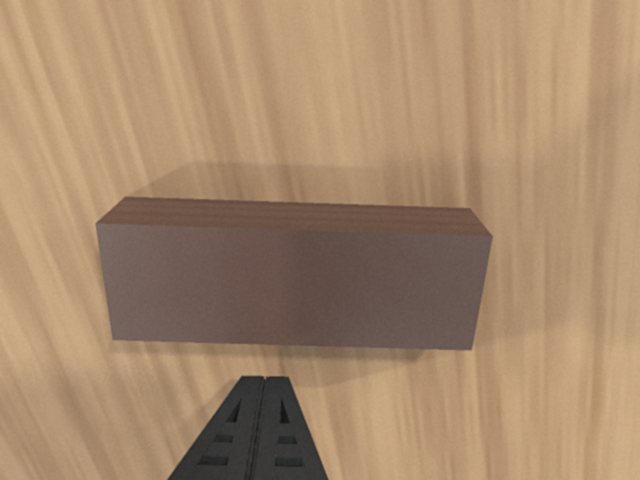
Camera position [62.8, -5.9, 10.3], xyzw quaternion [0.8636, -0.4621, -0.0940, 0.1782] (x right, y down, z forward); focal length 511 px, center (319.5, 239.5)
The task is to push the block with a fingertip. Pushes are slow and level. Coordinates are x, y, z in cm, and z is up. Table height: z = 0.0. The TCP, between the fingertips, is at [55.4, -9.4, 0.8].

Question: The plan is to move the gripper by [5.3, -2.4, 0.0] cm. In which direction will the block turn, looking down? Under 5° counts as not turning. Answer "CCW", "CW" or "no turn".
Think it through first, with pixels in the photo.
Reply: The push goes from [265, 400] to [496, 282].
In the photo, it goes mostly right.
The center of mass is at [295, 272].
The push's line passes below the center of mass.
Pushing right, below the center of mass, turns it counterclockwise.
Answer: CCW

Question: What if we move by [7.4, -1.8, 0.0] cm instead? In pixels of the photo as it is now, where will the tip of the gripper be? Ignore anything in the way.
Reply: [545, 184]
